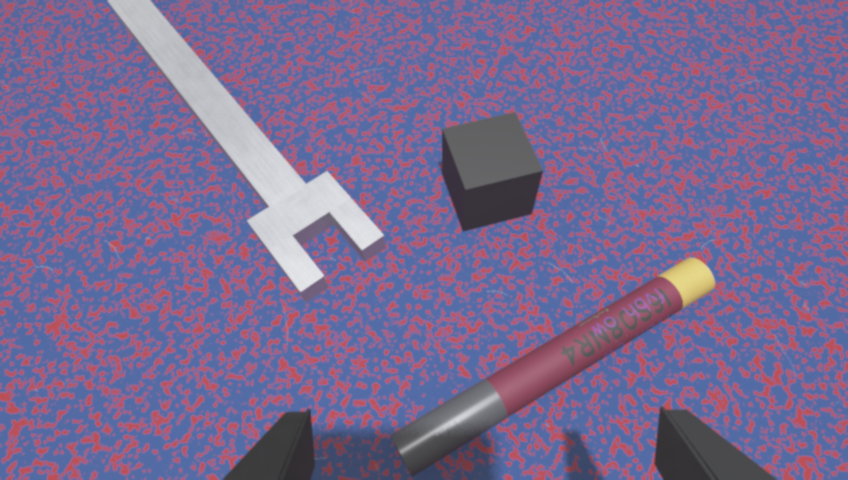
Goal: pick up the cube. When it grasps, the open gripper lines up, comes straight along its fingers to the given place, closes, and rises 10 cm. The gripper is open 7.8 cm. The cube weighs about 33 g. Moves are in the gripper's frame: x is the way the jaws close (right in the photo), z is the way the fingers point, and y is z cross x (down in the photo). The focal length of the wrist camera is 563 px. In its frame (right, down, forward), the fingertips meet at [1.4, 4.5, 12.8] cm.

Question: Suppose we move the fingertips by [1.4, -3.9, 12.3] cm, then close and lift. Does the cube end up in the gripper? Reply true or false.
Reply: true

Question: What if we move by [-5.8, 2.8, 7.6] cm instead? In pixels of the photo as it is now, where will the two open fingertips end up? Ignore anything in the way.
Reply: [207, 382] and [415, 381]

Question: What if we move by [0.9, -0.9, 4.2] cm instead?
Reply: [372, 326] and [638, 323]
